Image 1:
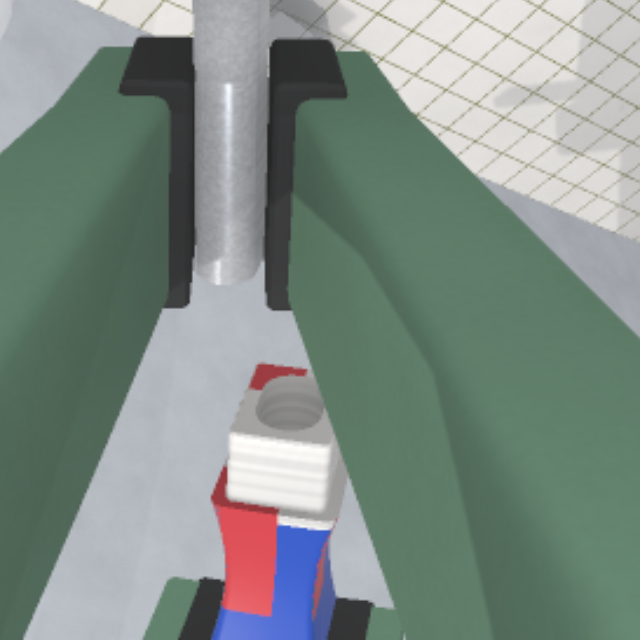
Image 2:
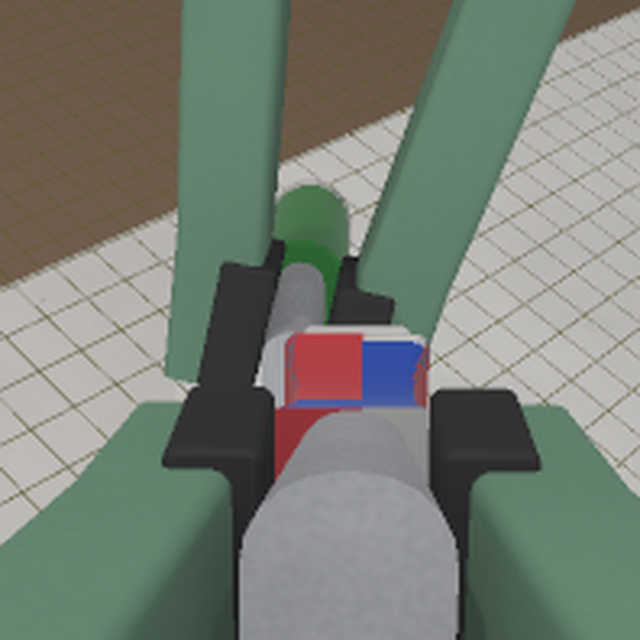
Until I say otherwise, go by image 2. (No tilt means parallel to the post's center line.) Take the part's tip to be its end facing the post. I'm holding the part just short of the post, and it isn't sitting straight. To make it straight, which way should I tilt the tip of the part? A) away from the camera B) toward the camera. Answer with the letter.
B
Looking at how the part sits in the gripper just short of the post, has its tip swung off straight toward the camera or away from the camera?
Its tip has swung 5° away from the camera.
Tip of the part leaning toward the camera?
No
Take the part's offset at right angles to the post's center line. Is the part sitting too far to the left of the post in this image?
No
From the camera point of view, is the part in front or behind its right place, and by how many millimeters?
In front, 4 mm
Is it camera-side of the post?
Yes.
